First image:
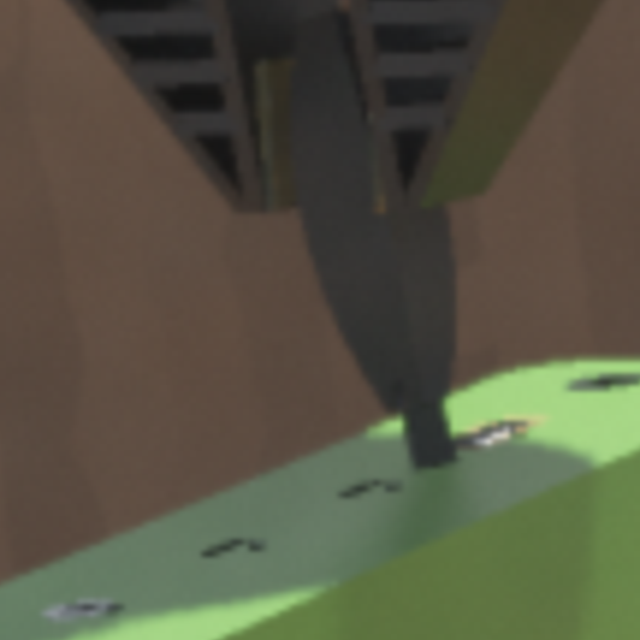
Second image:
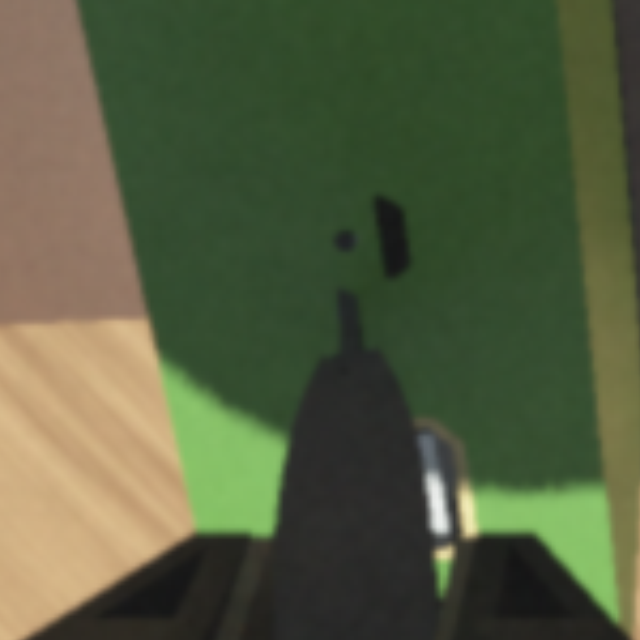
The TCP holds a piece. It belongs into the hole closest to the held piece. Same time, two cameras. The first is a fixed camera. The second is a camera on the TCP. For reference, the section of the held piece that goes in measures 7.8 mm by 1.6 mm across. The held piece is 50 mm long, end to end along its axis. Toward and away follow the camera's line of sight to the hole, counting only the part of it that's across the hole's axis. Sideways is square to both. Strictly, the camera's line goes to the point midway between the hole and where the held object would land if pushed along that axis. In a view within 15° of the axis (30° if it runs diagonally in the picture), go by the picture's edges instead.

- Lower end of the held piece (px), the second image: (351, 318)
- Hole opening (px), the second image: (393, 237)
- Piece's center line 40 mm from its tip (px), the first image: (348, 103)
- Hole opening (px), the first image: (360, 488)
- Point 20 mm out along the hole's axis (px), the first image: (340, 303)
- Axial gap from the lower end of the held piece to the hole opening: 1 mm
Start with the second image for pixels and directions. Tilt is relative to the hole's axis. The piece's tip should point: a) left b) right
b
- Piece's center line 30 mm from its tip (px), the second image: (362, 617)
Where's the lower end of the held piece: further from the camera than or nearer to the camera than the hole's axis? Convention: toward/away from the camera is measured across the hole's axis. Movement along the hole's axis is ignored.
Further
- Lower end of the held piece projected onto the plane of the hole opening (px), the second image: (352, 313)
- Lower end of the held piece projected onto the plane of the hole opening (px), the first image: (433, 473)
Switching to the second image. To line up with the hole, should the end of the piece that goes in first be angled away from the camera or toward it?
away
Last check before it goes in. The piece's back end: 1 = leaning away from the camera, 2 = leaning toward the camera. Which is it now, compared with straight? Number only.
1
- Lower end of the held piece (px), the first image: (432, 467)
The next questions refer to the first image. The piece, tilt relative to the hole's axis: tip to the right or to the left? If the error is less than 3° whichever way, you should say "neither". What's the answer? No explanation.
Right
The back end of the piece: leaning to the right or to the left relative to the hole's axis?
Left
